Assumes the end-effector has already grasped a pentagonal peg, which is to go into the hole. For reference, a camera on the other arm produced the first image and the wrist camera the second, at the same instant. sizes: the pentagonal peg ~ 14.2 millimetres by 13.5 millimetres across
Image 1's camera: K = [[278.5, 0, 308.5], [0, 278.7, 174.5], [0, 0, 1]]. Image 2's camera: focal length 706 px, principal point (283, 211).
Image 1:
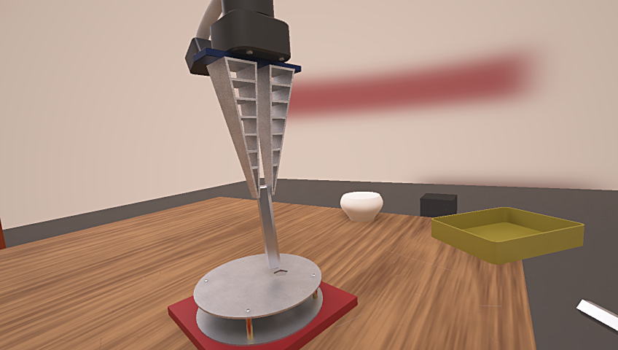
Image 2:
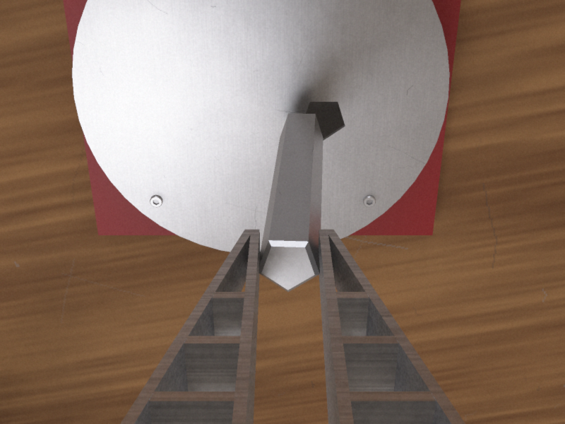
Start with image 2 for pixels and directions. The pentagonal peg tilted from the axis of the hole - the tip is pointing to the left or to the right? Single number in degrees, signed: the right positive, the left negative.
3.2
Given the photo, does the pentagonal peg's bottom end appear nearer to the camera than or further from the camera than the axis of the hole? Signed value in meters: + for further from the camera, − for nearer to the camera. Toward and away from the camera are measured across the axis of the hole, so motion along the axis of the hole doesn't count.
-0.001
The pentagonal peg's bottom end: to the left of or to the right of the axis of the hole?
left
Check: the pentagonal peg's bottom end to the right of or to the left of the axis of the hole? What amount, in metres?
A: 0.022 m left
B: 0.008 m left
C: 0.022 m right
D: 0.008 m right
B
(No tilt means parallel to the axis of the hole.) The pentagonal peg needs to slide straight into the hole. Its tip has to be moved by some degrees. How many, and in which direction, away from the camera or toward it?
2.2 degrees, toward the camera.
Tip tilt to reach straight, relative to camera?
2.2° toward the camera.
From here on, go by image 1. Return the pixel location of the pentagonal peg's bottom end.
(274, 266)
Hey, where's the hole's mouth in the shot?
(280, 272)
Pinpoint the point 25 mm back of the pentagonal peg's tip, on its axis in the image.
(270, 243)
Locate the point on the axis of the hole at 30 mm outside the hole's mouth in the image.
(278, 245)
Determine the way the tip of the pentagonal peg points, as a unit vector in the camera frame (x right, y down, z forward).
[0.12, 0.98, 0.14]
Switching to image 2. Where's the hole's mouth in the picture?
(323, 119)
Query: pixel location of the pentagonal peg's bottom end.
(301, 130)
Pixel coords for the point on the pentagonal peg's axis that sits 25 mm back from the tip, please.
(298, 160)
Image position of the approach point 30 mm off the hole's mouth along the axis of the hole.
(328, 156)
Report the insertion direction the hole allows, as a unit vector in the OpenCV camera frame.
[0.00, -0.49, 0.87]
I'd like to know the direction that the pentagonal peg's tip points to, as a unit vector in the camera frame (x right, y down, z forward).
[0.06, -0.46, 0.89]
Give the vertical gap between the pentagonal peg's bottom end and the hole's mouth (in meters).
0.010
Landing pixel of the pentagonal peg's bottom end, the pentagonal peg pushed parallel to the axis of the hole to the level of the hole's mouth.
(301, 119)
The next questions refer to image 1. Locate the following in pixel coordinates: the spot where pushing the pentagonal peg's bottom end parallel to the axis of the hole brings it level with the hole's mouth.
(275, 275)
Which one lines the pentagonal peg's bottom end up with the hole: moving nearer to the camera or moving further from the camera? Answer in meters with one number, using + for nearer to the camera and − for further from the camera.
-0.004
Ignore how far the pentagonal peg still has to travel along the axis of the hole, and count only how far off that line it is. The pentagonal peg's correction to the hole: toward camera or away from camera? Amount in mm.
Away from camera, 4 mm.
